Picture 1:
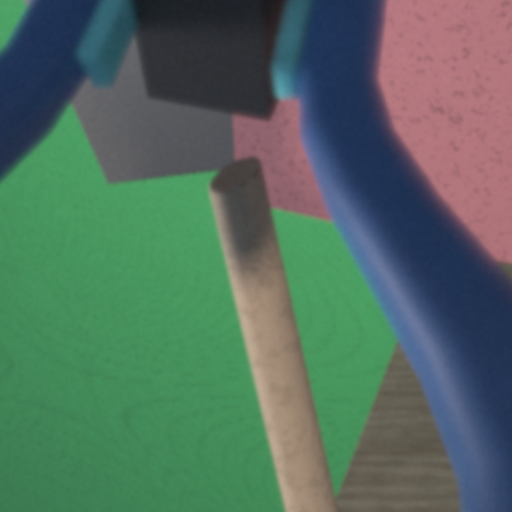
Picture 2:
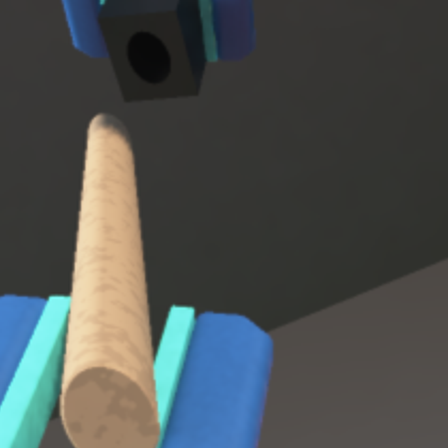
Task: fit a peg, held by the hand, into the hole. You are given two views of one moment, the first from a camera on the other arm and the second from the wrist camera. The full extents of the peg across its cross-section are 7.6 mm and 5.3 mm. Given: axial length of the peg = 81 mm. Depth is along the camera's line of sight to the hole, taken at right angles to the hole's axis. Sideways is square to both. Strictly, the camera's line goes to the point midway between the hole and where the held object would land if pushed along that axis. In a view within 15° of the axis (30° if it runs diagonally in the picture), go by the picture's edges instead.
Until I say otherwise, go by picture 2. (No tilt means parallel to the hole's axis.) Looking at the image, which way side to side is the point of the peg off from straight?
Left
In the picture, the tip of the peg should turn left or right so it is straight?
right
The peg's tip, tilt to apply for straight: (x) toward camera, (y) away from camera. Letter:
x
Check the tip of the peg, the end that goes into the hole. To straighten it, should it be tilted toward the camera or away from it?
Toward the camera
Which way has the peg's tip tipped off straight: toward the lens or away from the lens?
Away from the lens, by 25.7°.
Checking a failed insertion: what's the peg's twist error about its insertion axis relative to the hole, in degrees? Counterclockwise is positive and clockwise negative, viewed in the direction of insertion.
6.2°
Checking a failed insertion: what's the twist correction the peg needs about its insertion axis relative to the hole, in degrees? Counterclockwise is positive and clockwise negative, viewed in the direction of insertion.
-6.2°
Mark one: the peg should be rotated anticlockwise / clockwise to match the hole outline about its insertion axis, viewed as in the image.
clockwise
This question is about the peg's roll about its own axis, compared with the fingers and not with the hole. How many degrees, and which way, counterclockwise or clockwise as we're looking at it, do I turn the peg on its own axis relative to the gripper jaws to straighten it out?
19.8 degrees clockwise
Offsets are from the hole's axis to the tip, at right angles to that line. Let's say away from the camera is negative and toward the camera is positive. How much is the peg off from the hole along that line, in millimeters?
-2 mm
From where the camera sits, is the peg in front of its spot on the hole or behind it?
behind
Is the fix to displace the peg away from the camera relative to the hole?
No
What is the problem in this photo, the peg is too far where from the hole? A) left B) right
A
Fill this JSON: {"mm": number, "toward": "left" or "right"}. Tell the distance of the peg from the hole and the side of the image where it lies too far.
{"mm": 1, "toward": "left"}
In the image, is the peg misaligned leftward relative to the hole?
Yes
